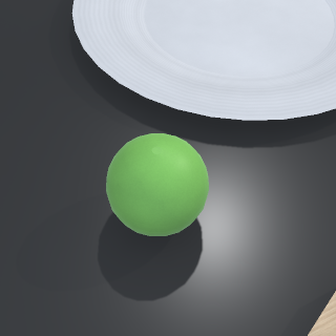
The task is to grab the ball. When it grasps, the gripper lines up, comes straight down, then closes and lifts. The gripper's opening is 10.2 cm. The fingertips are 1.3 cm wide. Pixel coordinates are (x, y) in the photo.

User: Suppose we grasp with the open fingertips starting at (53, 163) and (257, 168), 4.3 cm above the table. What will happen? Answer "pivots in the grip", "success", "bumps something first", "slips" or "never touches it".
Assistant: slips
